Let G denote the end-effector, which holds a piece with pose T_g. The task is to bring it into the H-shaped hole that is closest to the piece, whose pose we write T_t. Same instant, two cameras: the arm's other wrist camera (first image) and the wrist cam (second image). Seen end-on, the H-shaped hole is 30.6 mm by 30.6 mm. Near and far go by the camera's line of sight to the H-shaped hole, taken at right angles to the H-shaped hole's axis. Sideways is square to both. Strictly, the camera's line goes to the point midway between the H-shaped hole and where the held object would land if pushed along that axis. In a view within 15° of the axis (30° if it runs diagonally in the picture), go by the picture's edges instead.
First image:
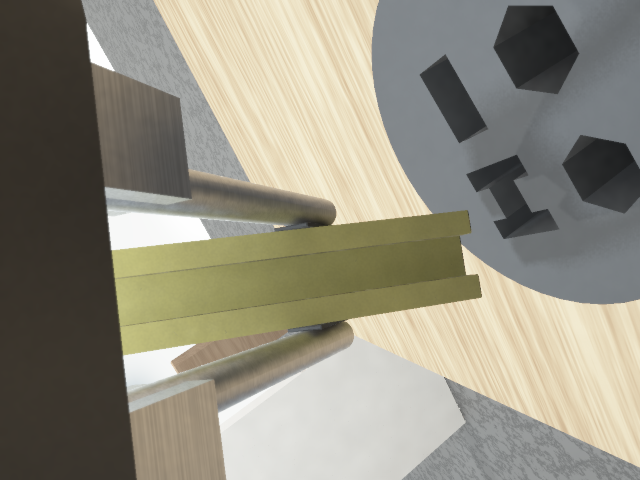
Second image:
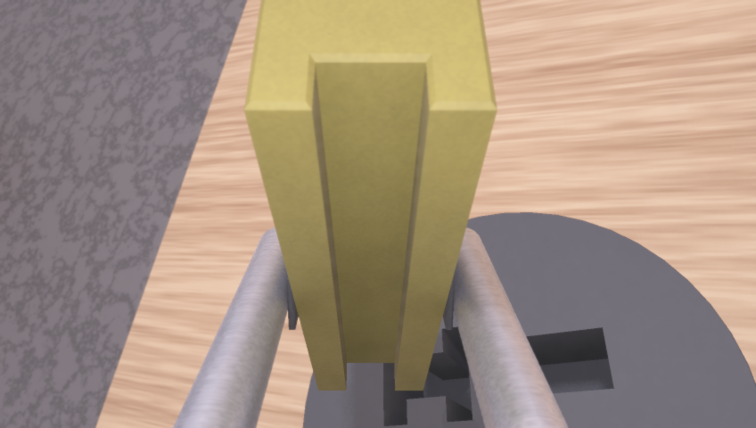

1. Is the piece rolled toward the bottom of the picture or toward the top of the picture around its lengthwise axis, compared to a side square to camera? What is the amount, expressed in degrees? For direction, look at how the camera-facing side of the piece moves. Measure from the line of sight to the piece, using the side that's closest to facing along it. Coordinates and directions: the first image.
0 degrees
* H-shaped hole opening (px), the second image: (424, 375)
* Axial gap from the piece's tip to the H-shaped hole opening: 30.2 mm
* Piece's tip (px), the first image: (454, 256)
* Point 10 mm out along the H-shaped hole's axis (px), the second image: (414, 369)
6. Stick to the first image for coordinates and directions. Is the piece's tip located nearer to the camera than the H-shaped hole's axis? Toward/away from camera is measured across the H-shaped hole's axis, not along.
No
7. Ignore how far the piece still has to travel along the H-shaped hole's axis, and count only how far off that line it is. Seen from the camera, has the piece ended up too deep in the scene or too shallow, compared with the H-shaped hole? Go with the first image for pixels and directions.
Too deep
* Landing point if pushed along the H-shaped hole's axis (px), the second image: (407, 363)
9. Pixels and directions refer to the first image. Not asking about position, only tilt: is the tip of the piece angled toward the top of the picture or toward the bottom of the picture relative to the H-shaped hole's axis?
Down
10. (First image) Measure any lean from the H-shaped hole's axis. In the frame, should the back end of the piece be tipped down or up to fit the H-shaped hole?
down
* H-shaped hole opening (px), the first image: (509, 200)
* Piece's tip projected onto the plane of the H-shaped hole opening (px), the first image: (509, 215)
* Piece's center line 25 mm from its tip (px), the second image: (370, 307)
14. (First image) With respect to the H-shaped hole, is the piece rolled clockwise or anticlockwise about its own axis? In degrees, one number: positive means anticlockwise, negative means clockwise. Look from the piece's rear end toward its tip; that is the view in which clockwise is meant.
1
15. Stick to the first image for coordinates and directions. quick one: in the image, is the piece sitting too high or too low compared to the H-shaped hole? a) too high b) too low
b
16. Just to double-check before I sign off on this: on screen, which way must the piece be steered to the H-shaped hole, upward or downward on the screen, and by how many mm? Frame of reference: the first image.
Upward, 4.8 mm
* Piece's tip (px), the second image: (370, 341)
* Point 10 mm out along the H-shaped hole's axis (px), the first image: (491, 213)
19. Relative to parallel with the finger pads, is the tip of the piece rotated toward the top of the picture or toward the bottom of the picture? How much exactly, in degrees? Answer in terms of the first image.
0 degrees
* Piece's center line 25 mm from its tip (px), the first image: (391, 265)
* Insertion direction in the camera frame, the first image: [0.79, -0.51, 0.33]
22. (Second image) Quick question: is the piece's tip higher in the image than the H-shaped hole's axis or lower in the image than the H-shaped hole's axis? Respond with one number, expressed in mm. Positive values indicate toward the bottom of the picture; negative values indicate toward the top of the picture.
-0.4
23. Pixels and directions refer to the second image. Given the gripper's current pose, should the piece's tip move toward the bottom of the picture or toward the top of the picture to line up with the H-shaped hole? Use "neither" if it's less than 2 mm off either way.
neither
